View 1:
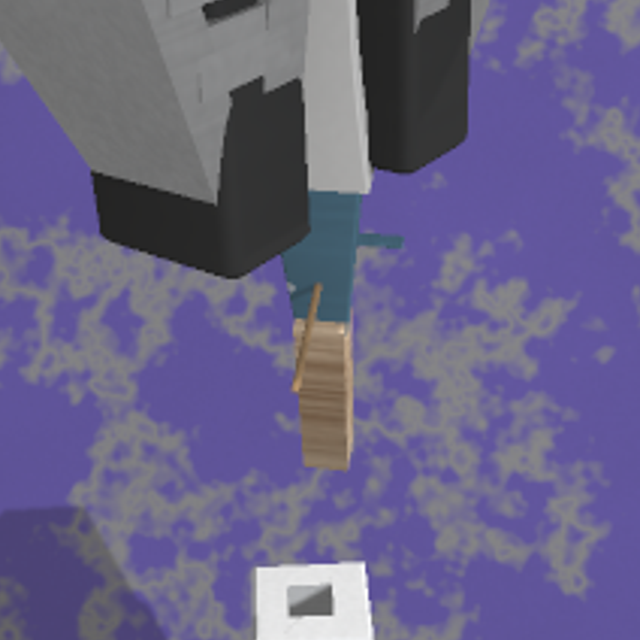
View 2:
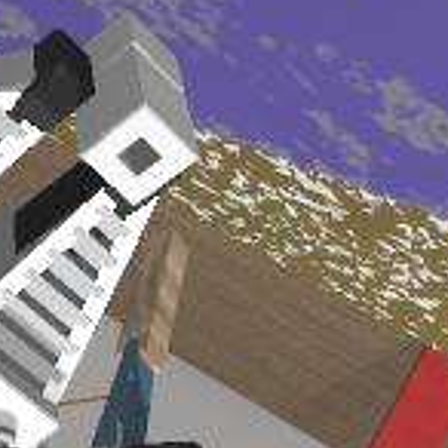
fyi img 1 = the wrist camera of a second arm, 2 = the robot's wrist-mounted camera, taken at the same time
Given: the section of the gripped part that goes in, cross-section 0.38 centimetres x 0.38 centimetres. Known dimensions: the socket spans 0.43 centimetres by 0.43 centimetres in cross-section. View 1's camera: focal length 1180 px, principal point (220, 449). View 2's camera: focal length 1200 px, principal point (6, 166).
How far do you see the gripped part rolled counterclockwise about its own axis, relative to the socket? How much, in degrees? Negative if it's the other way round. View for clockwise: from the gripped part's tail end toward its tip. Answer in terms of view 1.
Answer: -13
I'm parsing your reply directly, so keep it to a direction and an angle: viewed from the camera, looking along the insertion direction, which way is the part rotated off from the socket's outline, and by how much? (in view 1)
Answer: clockwise 13°
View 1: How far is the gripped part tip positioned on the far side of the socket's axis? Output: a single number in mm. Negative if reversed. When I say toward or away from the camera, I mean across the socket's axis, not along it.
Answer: 1
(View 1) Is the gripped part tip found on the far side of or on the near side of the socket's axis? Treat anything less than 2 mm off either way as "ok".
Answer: ok
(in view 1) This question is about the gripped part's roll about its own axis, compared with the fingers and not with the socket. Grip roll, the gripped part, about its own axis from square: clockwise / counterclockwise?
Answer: counterclockwise
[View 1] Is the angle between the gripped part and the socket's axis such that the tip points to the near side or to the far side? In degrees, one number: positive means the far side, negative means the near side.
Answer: 19
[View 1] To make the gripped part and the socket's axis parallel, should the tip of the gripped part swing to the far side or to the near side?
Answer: near side
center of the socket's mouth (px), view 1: (310, 600)
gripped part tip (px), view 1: (328, 452)
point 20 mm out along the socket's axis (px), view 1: (300, 422)
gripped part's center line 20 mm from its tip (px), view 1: (321, 291)
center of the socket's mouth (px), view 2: (139, 157)
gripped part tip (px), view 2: (167, 241)
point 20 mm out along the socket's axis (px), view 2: (153, 250)
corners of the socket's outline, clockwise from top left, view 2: (115, 156), (141, 136), (163, 157), (137, 177)
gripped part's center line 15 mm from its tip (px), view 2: (143, 343)
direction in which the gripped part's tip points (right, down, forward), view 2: [0.26, -0.69, 0.68]
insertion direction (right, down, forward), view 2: [0.01, -0.53, 0.85]
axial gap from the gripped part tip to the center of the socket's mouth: 16 mm
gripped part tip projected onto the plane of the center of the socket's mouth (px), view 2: (154, 166)
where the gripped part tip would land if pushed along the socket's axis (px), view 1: (334, 595)
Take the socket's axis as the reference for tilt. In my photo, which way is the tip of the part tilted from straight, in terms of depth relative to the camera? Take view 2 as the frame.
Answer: Toward the camera
